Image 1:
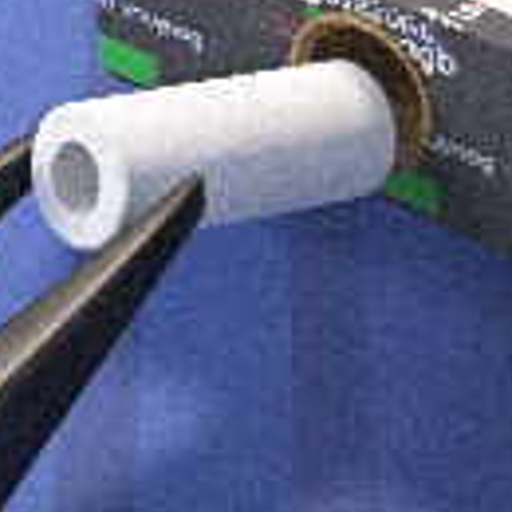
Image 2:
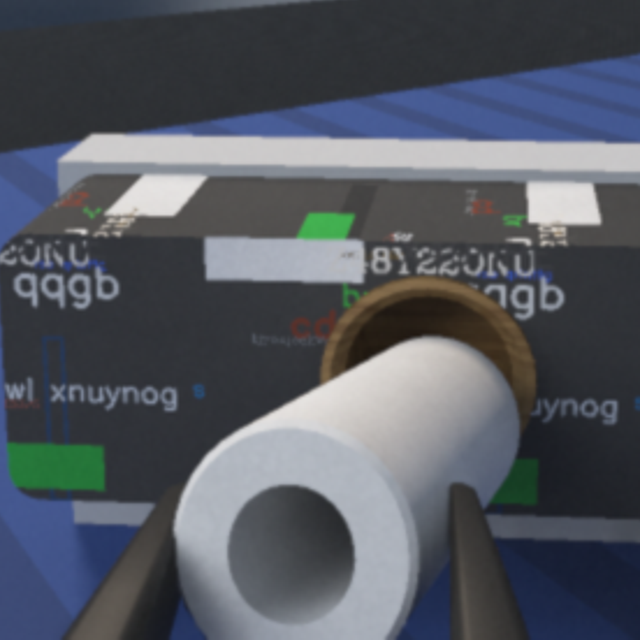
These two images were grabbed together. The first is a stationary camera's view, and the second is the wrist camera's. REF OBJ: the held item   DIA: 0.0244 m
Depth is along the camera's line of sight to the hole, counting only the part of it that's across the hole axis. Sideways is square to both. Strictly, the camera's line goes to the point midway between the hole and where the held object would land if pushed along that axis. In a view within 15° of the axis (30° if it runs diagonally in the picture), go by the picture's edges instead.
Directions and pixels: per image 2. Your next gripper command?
Tilt the held item's tail end 11 deg right and 15 deg away from the camera, pivoting on its tip. Move the held item 1.8 mm left and 3.5 mm towards the camera. Then push it straight in.
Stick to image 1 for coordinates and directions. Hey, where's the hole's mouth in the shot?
[359, 95]
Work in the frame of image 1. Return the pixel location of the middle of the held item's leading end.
[345, 129]
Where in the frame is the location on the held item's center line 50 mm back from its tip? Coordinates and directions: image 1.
[132, 167]
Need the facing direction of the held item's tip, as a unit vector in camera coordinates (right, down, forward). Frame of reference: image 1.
[0.81, -0.08, 0.58]
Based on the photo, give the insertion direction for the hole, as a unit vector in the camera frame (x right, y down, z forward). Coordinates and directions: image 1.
[0.71, -0.39, 0.58]
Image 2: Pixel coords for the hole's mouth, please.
[427, 382]
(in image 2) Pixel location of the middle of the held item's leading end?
[434, 425]
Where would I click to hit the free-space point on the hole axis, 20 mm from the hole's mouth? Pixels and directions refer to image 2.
[417, 450]
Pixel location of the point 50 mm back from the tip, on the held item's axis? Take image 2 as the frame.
[329, 519]
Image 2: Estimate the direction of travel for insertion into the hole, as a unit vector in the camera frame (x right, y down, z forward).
[0.06, -0.16, 0.99]
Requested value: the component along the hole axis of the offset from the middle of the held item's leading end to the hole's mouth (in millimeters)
5.7 mm
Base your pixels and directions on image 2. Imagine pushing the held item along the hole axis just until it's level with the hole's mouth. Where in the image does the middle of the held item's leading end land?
[437, 406]
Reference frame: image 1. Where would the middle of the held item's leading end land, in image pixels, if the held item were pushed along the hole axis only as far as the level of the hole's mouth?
[365, 115]
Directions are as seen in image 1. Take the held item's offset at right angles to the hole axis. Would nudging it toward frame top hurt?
No
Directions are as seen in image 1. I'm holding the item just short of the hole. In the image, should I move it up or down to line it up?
up
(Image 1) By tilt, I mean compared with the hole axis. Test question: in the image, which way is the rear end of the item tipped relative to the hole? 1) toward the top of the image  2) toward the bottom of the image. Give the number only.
1
